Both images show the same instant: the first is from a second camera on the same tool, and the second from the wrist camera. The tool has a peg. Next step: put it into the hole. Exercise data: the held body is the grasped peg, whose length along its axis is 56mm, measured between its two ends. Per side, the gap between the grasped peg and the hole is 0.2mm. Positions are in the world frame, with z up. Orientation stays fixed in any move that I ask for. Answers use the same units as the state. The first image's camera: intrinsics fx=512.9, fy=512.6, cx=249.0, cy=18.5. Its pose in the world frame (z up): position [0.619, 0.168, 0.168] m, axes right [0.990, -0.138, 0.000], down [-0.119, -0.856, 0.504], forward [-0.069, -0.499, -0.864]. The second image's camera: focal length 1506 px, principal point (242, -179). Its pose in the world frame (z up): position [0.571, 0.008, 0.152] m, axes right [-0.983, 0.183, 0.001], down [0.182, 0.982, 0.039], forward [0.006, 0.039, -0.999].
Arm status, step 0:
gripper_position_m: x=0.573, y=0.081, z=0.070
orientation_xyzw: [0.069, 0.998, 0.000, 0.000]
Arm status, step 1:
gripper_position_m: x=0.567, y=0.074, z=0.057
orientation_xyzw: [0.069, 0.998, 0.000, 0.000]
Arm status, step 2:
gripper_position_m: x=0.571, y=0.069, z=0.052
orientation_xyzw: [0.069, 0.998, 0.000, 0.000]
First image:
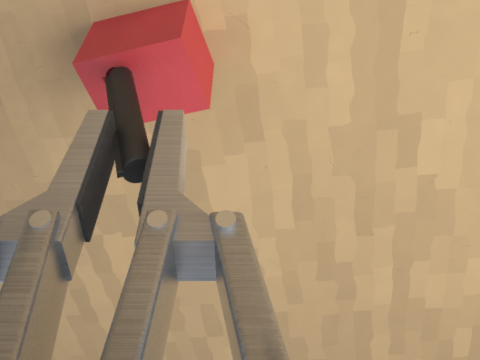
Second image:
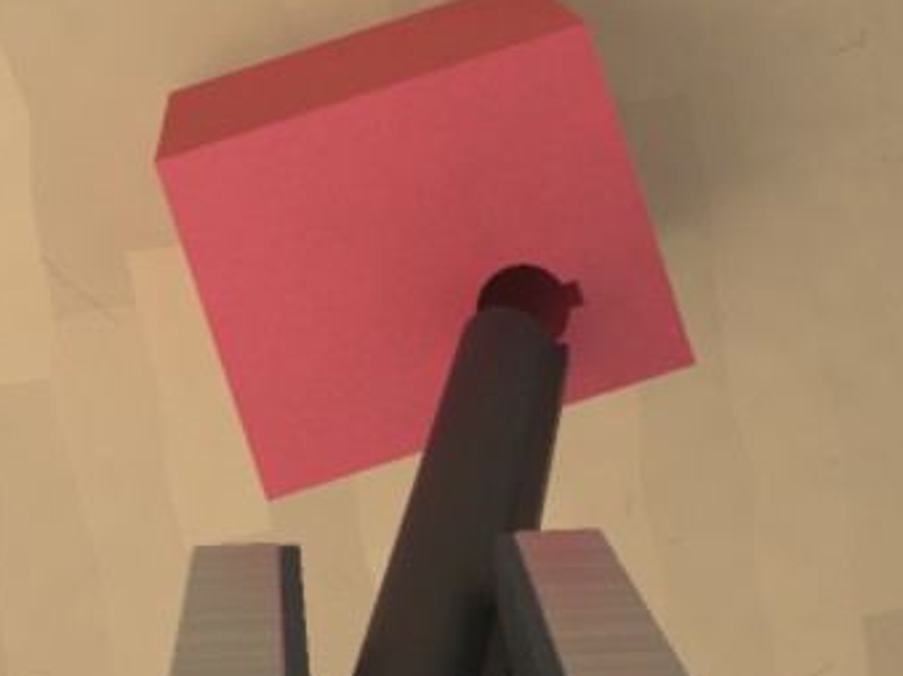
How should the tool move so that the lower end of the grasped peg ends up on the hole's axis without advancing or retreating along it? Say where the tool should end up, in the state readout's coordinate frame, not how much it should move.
x=0.569, y=0.067, z=0.052

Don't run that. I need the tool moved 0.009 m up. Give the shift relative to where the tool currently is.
x=0.000, y=0.000, z=0.009
